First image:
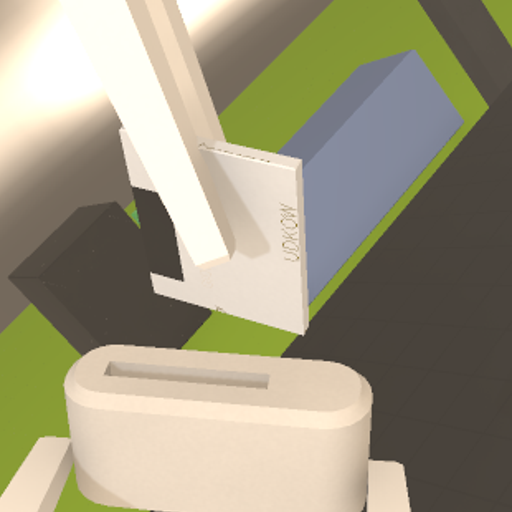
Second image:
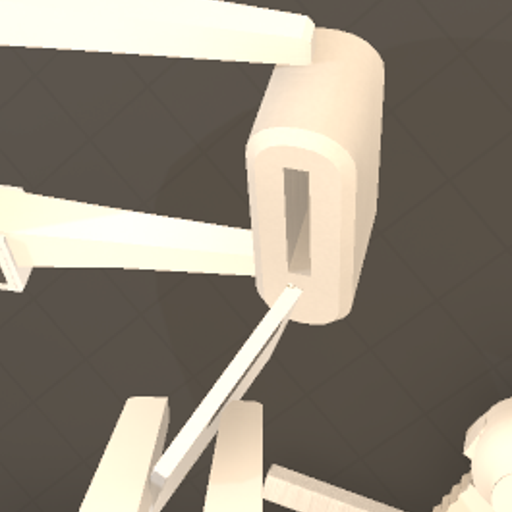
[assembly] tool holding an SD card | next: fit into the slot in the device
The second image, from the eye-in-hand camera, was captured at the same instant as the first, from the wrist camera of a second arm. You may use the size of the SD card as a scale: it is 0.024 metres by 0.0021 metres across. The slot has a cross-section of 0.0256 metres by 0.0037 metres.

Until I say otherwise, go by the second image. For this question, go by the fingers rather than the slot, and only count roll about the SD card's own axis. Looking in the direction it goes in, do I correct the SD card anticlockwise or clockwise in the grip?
anticlockwise
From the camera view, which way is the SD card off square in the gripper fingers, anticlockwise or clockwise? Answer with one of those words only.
clockwise
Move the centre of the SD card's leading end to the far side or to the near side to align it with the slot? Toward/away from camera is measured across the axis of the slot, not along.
near side
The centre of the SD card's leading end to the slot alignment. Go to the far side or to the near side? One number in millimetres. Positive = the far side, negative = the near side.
-7
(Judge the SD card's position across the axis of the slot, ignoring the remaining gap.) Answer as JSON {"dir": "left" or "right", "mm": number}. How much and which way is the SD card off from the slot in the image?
{"dir": "right", "mm": 2}
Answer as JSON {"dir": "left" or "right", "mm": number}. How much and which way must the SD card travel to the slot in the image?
{"dir": "left", "mm": 2}
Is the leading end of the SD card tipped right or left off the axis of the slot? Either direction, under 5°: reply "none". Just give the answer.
right
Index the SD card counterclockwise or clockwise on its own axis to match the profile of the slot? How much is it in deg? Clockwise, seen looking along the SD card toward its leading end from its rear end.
counterclockwise, 15.2°
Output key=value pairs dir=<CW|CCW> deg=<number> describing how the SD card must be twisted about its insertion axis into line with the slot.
dir=CCW deg=15.2
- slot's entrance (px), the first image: [186, 374]
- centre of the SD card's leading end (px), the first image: [230, 309]
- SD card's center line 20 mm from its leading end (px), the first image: [217, 212]
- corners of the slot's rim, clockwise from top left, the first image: [109, 361], [270, 374], [267, 389], [103, 375]
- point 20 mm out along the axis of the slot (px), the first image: [180, 263]
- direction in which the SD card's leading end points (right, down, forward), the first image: [0.08, 0.69, 0.72]
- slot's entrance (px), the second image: [297, 225]
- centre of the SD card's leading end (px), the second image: [279, 322]
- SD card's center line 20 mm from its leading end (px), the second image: [201, 429]
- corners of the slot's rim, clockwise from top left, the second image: [283, 167], [309, 171], [310, 276], [287, 272]
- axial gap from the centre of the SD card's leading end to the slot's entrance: 13 mm
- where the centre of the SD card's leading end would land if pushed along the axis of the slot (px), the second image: [300, 253]
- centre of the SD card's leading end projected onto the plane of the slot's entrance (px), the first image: [232, 377]
